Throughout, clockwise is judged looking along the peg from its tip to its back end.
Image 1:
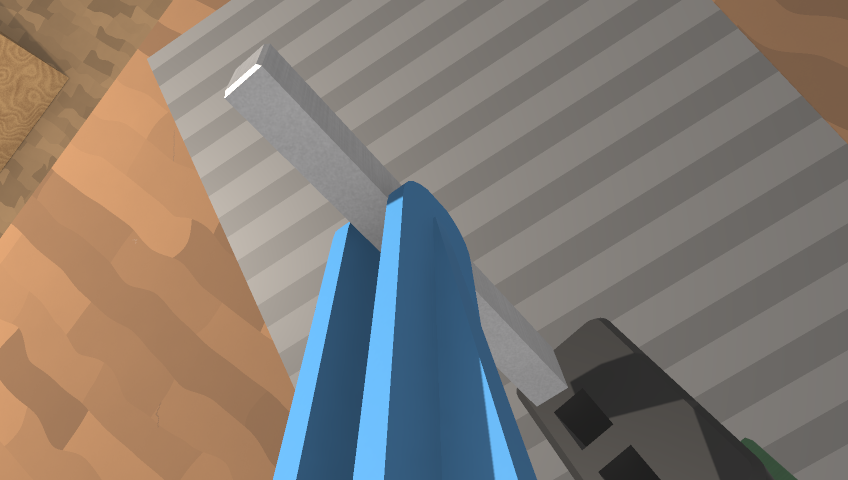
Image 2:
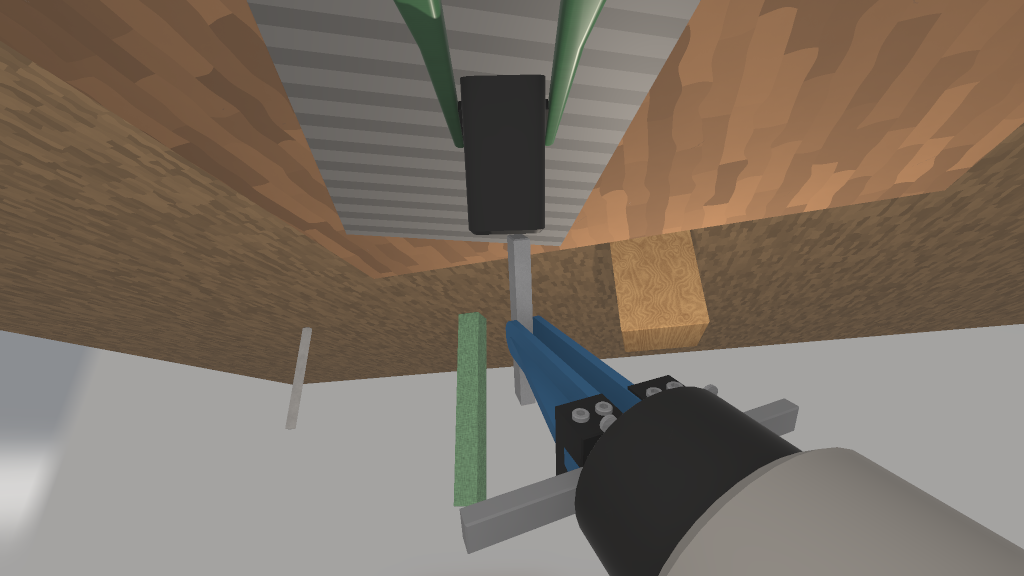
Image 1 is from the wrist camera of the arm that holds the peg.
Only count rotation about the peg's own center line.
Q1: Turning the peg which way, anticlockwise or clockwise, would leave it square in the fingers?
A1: anticlockwise
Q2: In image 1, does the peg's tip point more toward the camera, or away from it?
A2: away
